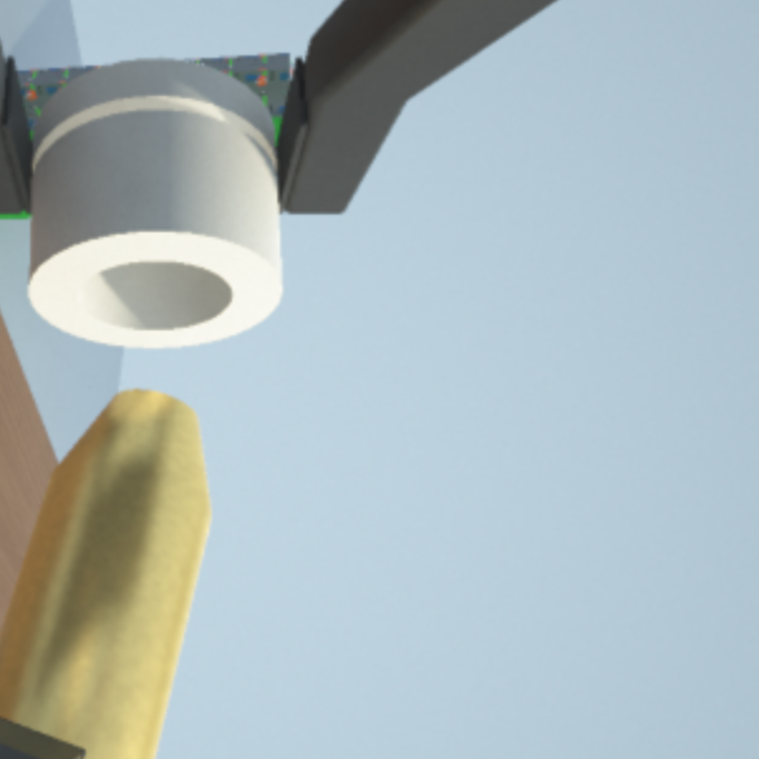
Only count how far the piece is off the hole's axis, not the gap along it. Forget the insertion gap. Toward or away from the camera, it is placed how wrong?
Too much toward the camera
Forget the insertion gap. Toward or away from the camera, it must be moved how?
Away from the camera
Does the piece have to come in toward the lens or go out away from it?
out
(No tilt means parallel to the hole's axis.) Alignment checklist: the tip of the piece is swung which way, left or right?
right
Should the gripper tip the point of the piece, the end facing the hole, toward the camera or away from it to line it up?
Toward the camera
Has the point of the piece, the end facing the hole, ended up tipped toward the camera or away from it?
Away from it
